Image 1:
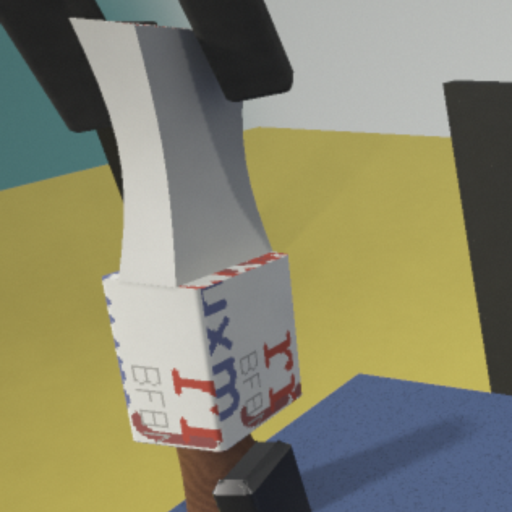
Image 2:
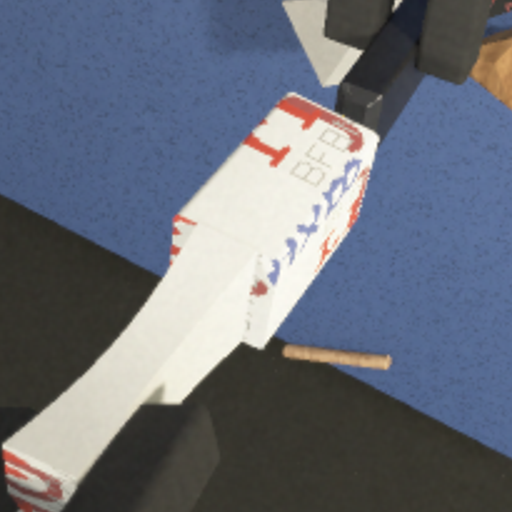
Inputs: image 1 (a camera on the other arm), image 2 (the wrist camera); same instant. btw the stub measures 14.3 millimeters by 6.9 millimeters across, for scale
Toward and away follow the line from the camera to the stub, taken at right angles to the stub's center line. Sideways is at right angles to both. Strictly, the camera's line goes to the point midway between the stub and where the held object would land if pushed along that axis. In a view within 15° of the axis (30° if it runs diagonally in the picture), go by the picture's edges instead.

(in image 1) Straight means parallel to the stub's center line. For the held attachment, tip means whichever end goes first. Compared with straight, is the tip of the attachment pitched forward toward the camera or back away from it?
The tip is pitched forward toward the camera.
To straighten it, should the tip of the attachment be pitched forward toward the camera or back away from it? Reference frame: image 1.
The tip should be pitched back away from the camera.
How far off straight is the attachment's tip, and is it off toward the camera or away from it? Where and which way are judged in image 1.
2°, toward the camera
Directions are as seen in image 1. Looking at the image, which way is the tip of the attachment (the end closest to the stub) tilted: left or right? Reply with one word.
left
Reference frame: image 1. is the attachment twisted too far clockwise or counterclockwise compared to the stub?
clockwise
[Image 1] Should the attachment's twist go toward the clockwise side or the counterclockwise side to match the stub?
counterclockwise
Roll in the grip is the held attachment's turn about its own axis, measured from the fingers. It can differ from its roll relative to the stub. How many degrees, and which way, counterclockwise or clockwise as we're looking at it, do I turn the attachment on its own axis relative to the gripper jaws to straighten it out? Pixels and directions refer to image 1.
23 degrees counterclockwise
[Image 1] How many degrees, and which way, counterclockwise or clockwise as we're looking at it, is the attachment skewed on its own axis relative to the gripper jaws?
23 degrees clockwise
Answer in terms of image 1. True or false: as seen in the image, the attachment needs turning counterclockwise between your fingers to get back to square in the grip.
True
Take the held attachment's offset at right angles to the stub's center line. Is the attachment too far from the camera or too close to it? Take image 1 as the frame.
Too close to the camera, by 2.0 mm.
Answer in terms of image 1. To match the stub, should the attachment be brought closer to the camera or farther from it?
Farther
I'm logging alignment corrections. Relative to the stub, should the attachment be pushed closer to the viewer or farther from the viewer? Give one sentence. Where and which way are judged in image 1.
It should be pushed farther from the viewer.
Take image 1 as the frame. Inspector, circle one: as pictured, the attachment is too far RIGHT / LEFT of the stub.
Left
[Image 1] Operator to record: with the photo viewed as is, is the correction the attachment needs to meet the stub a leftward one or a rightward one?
Rightward
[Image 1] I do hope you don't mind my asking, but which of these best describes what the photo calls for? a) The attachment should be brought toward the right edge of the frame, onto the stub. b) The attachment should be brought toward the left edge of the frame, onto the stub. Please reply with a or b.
a
